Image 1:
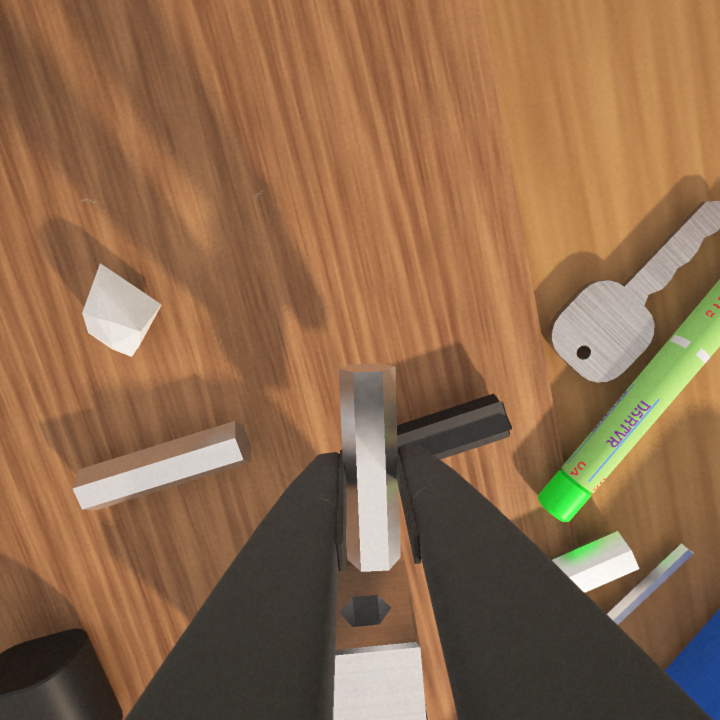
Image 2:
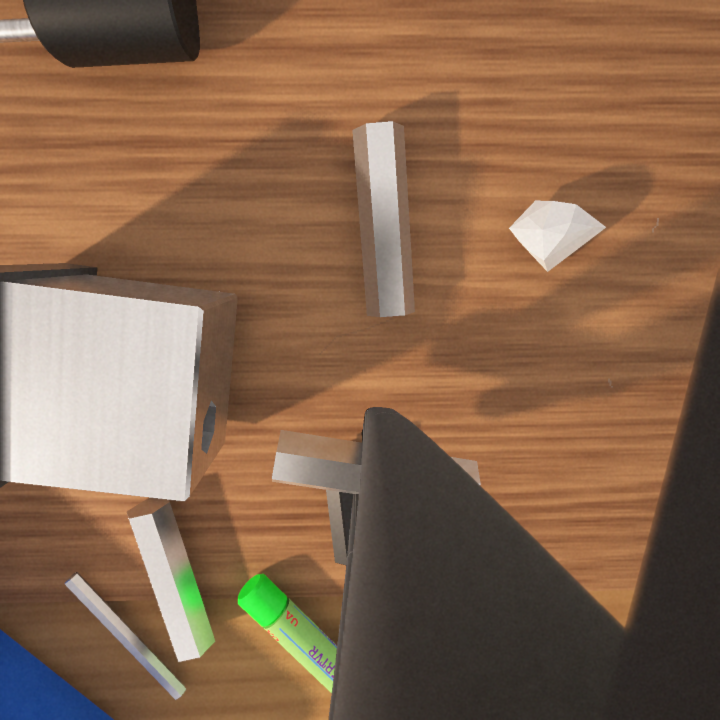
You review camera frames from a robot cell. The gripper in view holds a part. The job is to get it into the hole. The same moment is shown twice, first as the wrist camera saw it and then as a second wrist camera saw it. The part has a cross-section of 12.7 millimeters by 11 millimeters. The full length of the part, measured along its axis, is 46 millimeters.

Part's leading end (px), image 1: (374, 558)
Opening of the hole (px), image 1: (365, 610)
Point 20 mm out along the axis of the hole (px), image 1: (357, 537)
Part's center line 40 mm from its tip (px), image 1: (367, 393)
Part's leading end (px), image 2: (276, 455)
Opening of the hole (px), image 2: (209, 427)
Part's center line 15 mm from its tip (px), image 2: (341, 466)
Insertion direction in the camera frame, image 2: [-0.99, -0.12, -0.04]
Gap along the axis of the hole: 16.5 mm
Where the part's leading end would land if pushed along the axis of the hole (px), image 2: (203, 447)
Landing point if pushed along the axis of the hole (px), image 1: (380, 619)

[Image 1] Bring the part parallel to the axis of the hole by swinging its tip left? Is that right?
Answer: No

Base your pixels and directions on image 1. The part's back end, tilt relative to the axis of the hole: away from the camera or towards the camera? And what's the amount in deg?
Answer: Away, 2°

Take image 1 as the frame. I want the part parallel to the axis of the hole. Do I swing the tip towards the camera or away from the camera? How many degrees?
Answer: Away, 2°

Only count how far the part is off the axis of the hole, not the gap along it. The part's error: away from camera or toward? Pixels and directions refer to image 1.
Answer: Toward the camera.

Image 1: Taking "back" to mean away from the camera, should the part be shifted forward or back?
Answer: back
